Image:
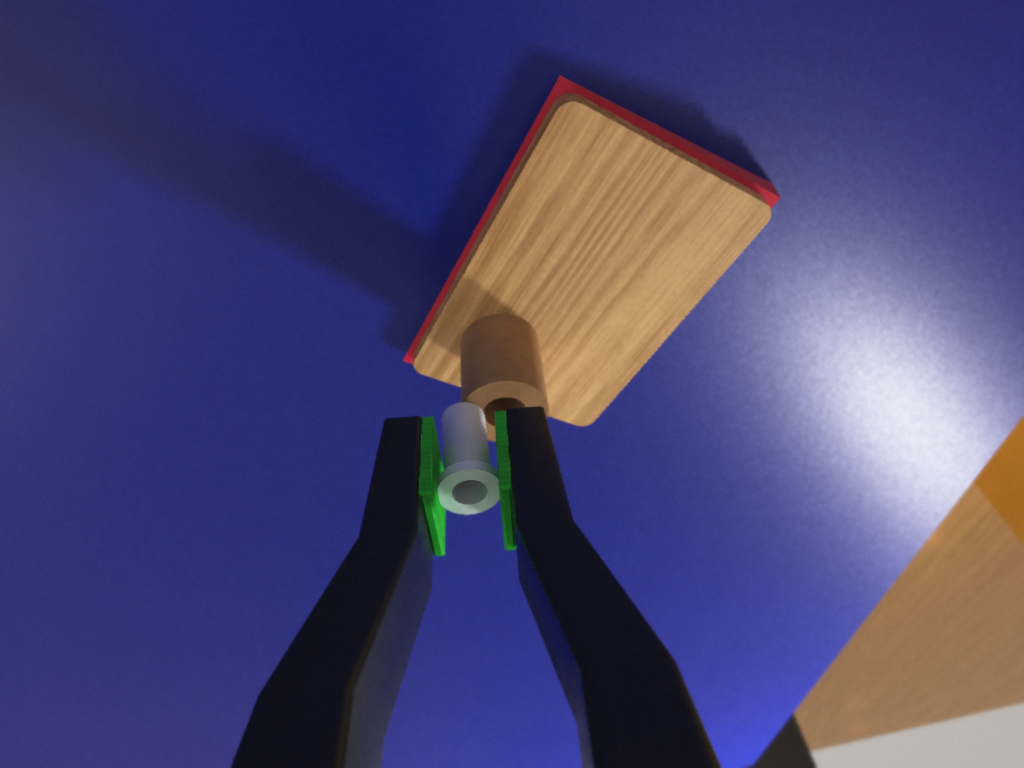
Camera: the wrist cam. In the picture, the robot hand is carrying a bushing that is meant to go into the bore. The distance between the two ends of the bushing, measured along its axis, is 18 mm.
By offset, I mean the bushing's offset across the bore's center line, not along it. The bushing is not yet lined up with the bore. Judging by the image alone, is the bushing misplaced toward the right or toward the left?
Toward the left

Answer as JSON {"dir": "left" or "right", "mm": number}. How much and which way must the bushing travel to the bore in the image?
{"dir": "right", "mm": 7.8}

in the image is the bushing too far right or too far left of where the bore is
too far left

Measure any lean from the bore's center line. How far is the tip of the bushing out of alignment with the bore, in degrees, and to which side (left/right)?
3 degrees, left

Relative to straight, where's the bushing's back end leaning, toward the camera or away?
It's leaning toward the camera.

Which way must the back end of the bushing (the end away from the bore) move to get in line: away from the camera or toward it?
Away from the camera
